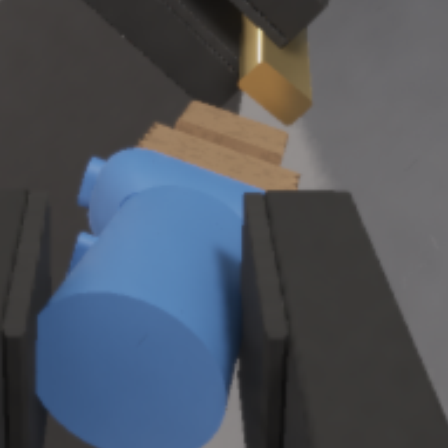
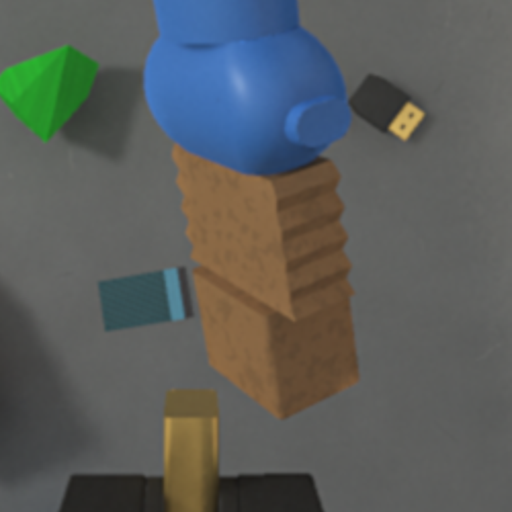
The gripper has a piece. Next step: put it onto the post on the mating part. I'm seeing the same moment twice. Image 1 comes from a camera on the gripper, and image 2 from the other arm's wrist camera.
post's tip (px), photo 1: [275, 94]
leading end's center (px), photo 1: [230, 149]
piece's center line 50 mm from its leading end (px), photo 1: [176, 263]
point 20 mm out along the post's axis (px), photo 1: [276, 165]
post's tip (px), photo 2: [191, 402]
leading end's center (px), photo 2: [281, 372]
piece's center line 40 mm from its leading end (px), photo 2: [233, 60]
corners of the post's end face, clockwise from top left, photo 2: [166, 389], [216, 389], [219, 417], [163, 417]
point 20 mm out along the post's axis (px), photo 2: [191, 242]
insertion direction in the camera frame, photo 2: [0.00, 1.00, 0.03]
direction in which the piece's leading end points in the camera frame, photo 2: [0.16, 0.94, 0.31]
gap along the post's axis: 4 mm
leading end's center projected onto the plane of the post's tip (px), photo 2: [281, 402]
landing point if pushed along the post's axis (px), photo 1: [231, 136]
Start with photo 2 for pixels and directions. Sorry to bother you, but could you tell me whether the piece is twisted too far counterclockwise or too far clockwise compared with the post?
Counterclockwise
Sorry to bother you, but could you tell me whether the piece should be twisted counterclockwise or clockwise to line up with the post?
Clockwise
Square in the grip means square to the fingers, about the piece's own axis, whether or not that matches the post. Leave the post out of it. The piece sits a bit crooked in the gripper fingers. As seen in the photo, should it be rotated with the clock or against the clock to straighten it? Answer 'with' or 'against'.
against
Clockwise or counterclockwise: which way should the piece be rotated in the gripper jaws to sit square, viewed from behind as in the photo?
Counterclockwise
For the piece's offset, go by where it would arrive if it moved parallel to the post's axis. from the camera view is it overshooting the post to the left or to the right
to the right
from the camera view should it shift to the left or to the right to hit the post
to the left
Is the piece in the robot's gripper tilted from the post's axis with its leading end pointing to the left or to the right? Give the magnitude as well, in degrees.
right, 9°
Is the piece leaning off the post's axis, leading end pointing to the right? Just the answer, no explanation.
yes
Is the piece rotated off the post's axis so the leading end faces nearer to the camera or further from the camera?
further
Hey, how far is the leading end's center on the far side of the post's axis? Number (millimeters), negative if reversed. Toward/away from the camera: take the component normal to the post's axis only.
1
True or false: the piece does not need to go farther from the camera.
True
